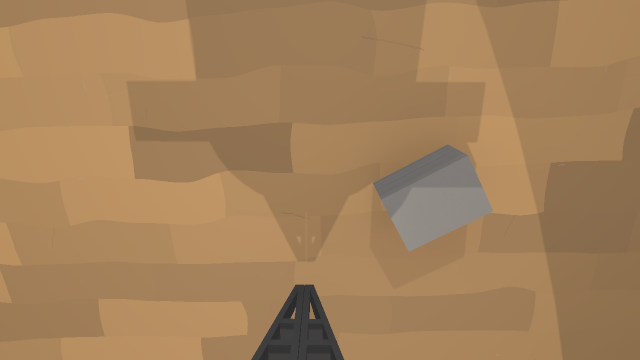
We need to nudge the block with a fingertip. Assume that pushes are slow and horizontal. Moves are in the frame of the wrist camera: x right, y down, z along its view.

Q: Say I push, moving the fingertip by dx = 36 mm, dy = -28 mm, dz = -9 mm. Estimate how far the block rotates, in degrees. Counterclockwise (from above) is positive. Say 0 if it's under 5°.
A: 0

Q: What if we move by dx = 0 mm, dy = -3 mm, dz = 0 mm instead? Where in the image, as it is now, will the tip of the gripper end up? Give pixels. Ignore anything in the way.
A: [304, 281]

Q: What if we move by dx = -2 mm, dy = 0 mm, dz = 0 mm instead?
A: [299, 289]
